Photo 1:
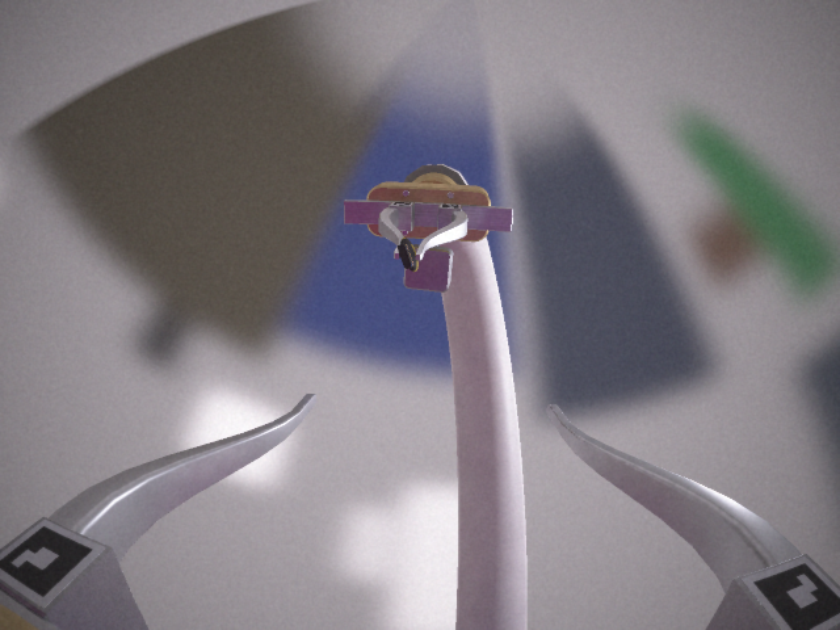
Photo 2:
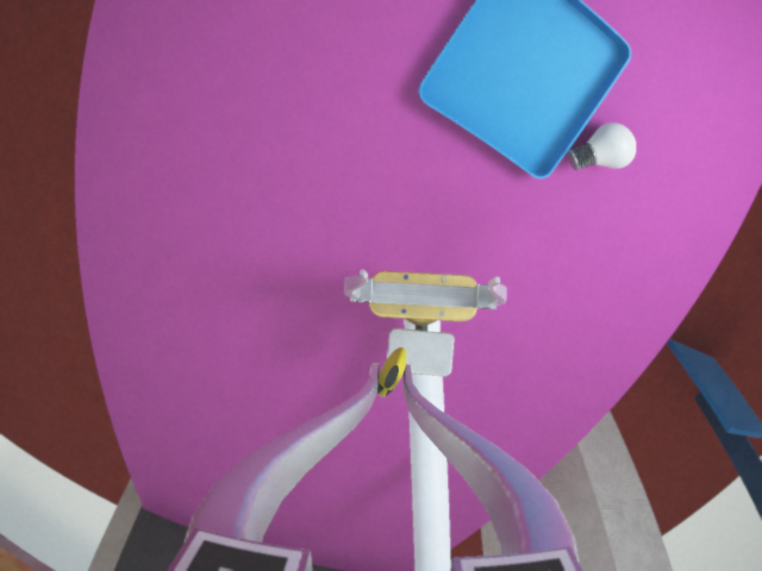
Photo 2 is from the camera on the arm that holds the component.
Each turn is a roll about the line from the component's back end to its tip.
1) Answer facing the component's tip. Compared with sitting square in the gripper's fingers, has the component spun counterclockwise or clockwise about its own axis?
Counterclockwise
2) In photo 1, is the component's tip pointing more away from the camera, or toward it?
Toward
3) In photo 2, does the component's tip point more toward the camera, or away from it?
Away
